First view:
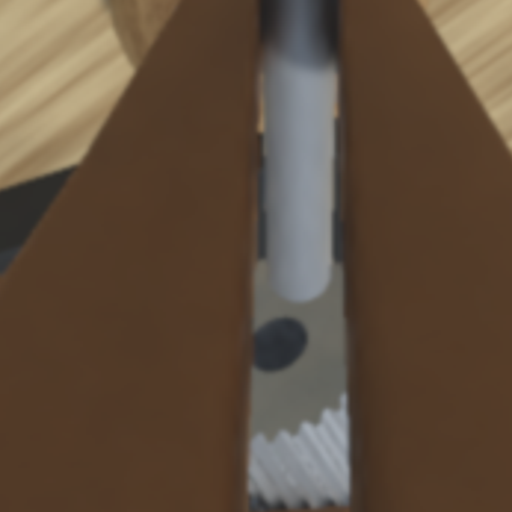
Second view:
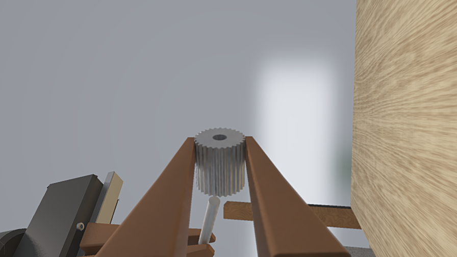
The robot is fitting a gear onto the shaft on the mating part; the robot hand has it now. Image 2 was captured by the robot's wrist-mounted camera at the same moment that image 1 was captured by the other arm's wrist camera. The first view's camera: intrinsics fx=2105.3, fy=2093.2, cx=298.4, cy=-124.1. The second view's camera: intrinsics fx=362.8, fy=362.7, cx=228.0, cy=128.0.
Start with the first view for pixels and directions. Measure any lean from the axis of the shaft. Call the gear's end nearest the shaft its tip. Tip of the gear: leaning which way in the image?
Left
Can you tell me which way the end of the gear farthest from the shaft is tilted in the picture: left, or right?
Right
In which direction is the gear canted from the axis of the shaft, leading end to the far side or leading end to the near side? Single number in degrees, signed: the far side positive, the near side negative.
12
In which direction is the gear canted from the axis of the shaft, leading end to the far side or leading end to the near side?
Far side
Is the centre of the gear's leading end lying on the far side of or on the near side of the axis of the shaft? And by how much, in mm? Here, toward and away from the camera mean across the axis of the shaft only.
0 mm
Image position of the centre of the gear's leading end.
(277, 344)
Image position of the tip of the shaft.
(298, 272)
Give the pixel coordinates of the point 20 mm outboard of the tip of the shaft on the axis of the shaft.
(298, 368)
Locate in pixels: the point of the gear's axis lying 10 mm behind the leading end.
(315, 403)
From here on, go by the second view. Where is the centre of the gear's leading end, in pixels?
(220, 183)
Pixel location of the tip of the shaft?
(214, 200)
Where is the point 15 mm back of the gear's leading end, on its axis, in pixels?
(220, 151)
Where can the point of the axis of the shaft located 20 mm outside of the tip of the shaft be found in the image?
(221, 173)
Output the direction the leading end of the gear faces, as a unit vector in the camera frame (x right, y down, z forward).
[0.01, 0.92, 0.39]
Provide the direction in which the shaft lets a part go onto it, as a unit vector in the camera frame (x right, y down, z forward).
[-0.18, 0.71, 0.68]
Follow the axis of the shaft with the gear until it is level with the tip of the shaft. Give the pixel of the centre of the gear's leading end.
(214, 204)
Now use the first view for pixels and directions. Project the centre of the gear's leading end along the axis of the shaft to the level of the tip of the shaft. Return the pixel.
(276, 268)
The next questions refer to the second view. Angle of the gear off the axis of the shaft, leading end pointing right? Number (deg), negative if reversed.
14
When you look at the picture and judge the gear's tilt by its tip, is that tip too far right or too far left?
The tip is too far right.
